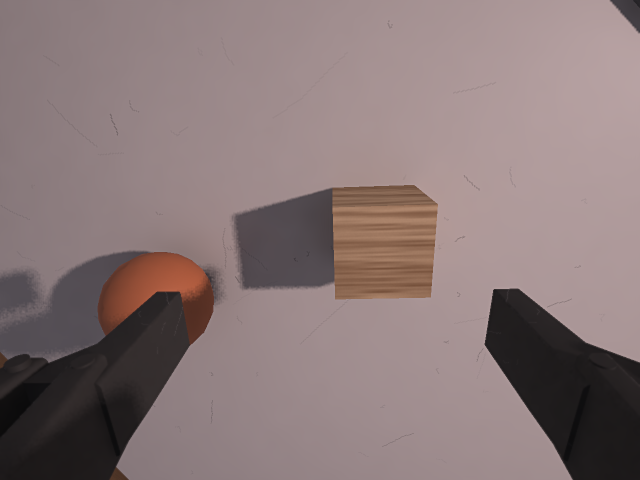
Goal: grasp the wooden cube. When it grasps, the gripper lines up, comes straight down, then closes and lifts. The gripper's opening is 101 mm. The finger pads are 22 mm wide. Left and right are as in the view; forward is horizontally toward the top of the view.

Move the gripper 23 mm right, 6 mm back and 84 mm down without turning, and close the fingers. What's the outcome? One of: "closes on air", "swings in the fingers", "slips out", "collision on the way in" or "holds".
holds
